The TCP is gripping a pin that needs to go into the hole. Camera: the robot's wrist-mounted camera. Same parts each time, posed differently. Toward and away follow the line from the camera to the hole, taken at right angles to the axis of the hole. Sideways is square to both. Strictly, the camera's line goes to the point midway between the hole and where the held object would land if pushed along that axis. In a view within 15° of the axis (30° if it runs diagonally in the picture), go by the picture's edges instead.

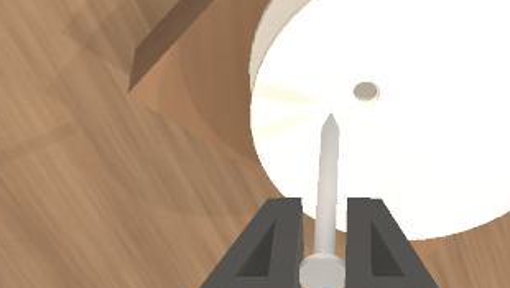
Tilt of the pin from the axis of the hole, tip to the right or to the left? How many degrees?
7° right
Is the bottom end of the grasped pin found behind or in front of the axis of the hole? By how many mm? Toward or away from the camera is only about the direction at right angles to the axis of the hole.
0.9 mm behind
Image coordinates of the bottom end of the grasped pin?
(331, 113)
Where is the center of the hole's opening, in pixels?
(365, 93)

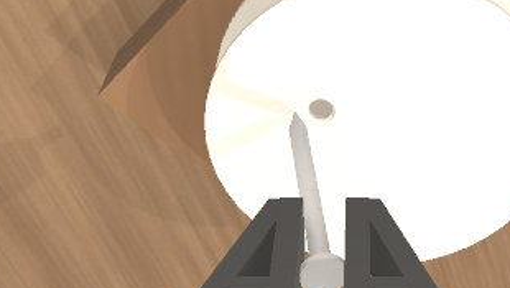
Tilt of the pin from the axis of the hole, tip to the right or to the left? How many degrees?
9° left
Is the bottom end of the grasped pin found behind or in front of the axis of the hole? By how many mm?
0.6 mm behind
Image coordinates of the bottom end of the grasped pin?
(295, 113)
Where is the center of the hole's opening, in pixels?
(320, 111)

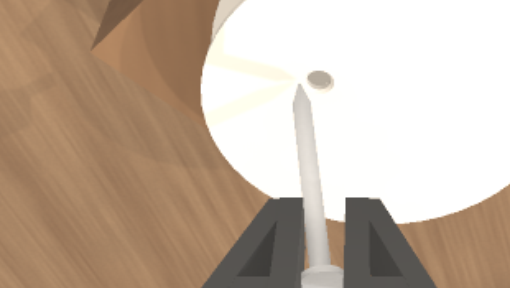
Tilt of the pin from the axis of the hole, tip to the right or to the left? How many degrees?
8° left
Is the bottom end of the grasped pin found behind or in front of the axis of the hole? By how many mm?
0.1 mm in front
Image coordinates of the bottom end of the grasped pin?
(299, 84)
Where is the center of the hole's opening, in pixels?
(318, 82)

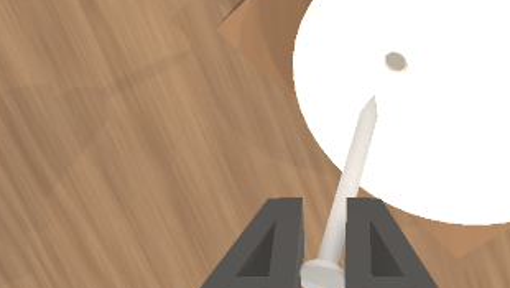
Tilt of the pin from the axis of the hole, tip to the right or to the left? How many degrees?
7° left
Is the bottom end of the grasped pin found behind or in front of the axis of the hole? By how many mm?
3.2 mm in front
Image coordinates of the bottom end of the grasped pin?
(374, 96)
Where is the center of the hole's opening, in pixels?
(394, 63)

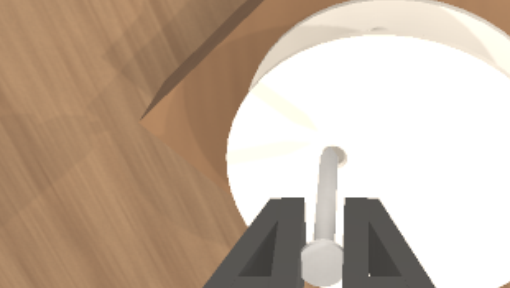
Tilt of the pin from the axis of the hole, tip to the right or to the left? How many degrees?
5° left
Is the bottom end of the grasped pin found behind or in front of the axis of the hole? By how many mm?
4.3 mm in front
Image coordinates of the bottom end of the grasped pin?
(329, 147)
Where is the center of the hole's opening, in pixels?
(333, 157)

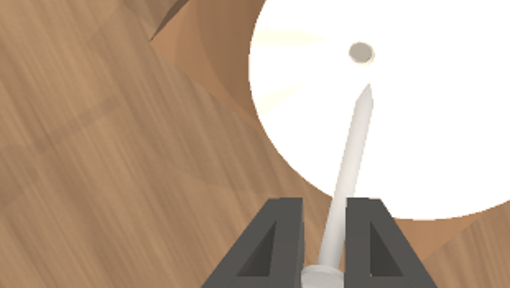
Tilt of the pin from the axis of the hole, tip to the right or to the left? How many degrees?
4° right
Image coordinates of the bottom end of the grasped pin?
(369, 83)
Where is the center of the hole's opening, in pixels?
(360, 54)

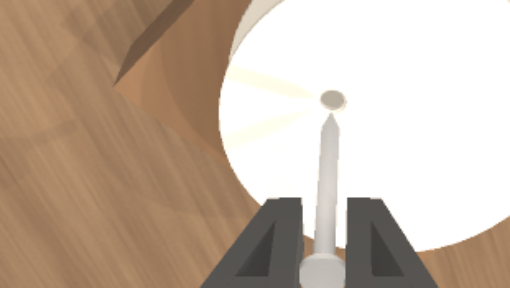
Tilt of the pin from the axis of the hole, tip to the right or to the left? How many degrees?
0°
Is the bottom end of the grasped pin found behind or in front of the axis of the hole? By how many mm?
0.0 mm
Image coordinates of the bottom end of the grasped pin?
(331, 113)
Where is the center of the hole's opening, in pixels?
(331, 102)

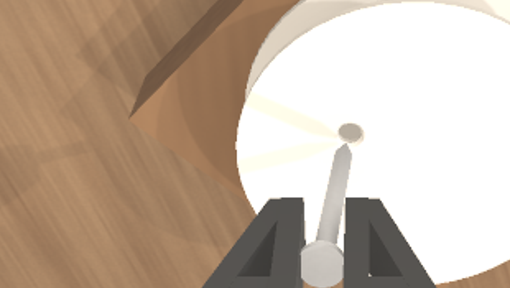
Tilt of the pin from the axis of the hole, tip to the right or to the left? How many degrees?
4° right
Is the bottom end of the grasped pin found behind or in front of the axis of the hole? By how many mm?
1.0 mm behind
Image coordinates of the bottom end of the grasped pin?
(345, 144)
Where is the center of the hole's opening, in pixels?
(349, 135)
